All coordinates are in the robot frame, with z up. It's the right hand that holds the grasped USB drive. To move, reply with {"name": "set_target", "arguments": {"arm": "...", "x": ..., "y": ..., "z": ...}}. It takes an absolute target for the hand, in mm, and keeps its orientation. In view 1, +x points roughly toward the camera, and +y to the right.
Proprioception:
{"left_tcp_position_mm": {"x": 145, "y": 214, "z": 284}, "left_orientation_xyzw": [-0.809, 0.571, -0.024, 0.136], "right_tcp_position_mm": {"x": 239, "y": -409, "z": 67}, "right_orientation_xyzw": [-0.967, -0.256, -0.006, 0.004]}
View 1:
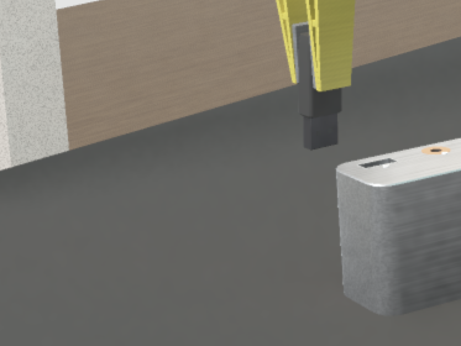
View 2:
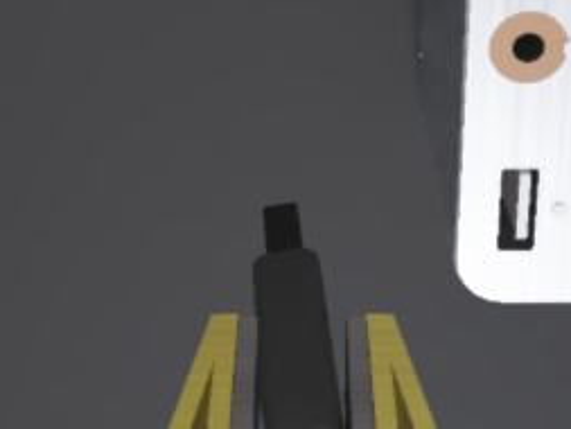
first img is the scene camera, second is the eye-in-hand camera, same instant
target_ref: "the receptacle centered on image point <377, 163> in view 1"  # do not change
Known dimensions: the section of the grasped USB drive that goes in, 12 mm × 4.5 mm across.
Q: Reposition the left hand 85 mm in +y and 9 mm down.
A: {"name": "set_target", "arguments": {"arm": "left", "x": 145, "y": 299, "z": 275}}
